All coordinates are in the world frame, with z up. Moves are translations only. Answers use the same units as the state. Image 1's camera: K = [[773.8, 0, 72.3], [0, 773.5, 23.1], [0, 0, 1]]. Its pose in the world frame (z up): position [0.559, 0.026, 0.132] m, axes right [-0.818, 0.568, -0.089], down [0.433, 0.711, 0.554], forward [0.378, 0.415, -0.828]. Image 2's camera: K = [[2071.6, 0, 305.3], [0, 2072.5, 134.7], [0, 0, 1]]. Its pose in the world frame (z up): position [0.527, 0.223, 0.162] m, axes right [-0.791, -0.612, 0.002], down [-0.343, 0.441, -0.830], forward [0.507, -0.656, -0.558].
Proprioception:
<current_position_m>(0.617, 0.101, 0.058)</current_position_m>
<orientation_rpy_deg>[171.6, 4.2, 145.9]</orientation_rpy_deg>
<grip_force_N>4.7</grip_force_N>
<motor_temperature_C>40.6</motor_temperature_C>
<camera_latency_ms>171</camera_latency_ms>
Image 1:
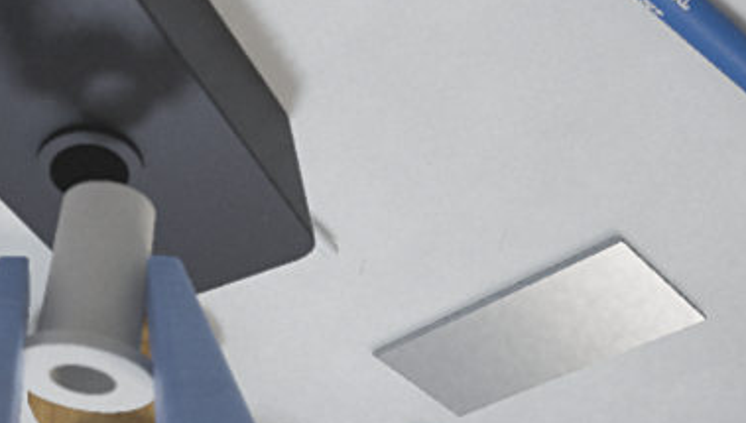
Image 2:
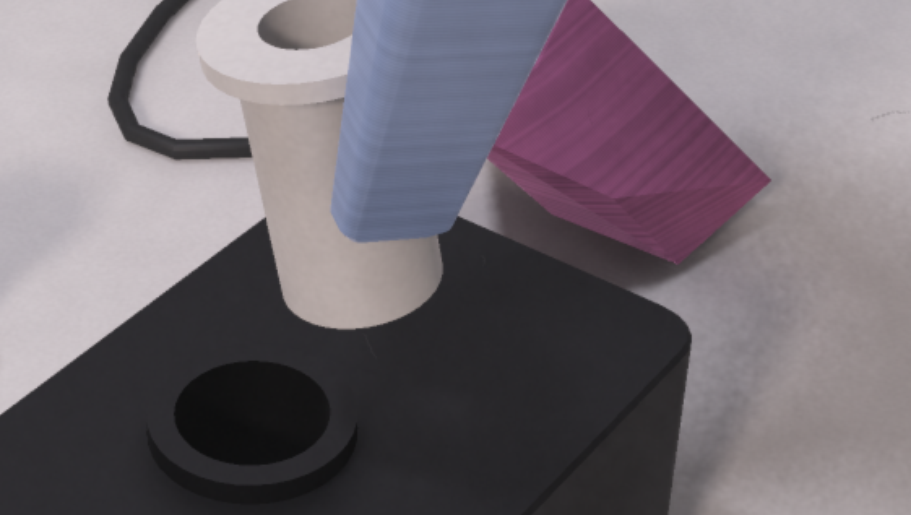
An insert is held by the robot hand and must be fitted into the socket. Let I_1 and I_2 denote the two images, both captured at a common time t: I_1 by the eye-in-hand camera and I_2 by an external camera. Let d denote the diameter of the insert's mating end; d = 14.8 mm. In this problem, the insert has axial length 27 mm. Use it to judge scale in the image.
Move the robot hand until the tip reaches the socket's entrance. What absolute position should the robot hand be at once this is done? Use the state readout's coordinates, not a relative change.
(0.626, 0.106, 0.041)
